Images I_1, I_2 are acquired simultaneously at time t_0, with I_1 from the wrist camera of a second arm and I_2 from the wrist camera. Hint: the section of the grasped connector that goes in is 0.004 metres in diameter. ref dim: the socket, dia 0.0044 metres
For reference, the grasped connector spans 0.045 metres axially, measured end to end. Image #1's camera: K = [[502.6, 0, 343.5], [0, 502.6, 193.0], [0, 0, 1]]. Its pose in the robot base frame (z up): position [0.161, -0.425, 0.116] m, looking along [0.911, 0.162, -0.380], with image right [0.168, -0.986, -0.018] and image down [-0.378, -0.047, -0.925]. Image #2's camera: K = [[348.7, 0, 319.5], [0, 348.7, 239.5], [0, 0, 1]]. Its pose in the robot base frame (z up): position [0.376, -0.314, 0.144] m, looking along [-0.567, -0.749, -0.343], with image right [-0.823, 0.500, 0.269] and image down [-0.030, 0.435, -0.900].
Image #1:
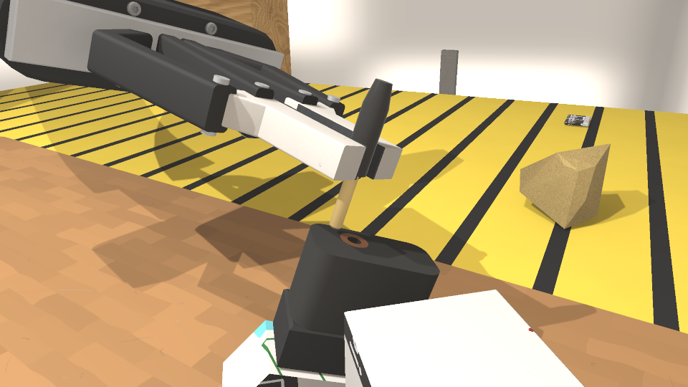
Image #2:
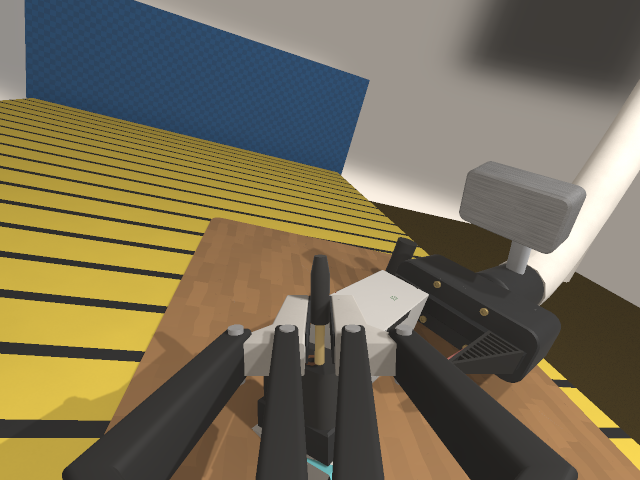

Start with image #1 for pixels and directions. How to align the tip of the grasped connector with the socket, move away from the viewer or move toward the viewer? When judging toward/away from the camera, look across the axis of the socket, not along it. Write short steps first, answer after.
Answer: Image #1: leading end at (334, 227), socket at (354, 240)
Image #2: leading end at (319, 363), socket at (312, 360)
Let g be the gap along the axis, d the offset away from image #1's camera, and s the offset to the right in image #1
s ≈ -6.8 mm
In image #1 it looks 1.8 mm out along the axis: 0.93 g + 0.38 d + 0.01 s = 1.8
In image #2 it looks 3.0 mm across the axis (right is positive): -0.84 d - 0.55 s = 3.0
Solving: g = 1.6 mm, d = 0.9 mm
=> toward
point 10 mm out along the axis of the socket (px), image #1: (365, 210)
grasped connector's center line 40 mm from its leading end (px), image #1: (378, 98)
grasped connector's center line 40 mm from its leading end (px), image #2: (320, 268)
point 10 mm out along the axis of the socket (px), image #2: (312, 337)
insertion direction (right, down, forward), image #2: [0.00, 0.99, 0.16]
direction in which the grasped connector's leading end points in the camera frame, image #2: [-0.01, 0.99, 0.16]
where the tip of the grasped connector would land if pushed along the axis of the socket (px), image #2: (319, 367)
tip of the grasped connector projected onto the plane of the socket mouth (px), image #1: (333, 231)
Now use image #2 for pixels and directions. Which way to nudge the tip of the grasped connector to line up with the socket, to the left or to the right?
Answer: left
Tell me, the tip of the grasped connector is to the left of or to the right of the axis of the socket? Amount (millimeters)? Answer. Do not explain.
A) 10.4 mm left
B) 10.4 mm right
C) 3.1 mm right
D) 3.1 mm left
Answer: C
